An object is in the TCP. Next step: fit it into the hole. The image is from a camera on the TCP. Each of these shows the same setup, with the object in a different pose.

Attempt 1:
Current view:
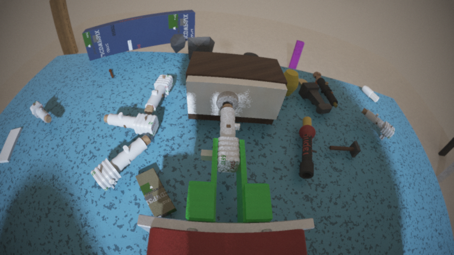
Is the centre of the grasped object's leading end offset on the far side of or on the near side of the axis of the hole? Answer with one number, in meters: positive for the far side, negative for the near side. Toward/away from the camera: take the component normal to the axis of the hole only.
0.0000

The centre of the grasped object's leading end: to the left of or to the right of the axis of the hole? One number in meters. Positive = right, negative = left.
0.0000

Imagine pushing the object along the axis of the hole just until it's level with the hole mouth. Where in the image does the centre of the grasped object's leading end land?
x=227, y=104

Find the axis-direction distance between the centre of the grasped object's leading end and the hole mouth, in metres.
0.0028 m

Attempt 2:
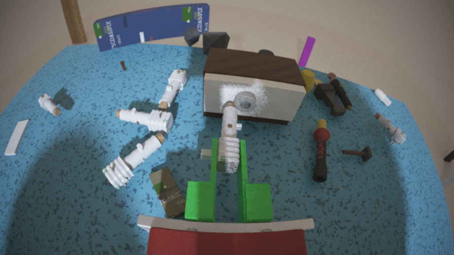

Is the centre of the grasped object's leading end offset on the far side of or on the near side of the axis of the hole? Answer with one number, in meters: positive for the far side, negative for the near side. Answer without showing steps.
0.0009

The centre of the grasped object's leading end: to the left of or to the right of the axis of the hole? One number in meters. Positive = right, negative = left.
-0.0114

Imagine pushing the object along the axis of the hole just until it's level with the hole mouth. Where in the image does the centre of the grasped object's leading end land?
x=230, y=105

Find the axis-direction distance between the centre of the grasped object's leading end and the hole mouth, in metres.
0.0009 m
